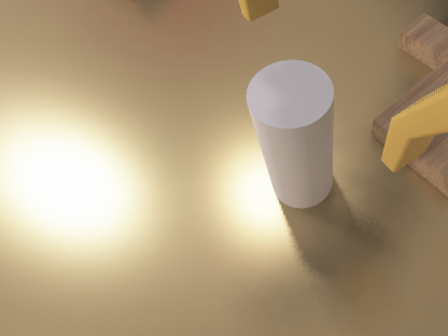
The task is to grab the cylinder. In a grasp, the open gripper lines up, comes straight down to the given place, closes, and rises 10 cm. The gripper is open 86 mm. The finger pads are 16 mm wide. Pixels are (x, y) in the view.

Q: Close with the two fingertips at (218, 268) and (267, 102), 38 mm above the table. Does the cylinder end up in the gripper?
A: No
